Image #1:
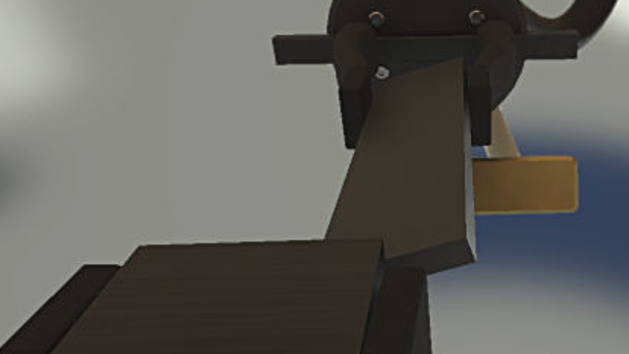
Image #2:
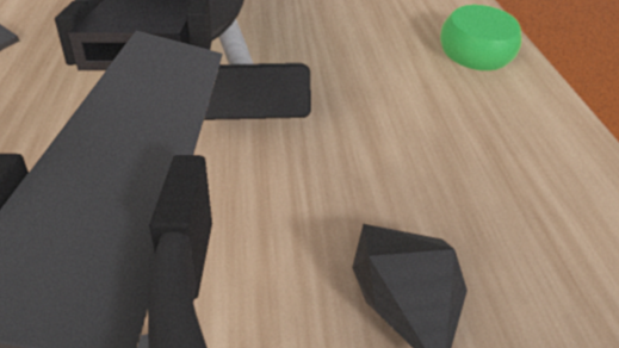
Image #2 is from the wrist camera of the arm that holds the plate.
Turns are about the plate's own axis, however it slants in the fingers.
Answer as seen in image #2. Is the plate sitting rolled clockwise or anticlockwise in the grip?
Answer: clockwise
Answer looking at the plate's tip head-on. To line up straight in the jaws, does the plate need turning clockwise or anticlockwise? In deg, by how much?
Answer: 17 deg clockwise
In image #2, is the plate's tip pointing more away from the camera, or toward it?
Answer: away
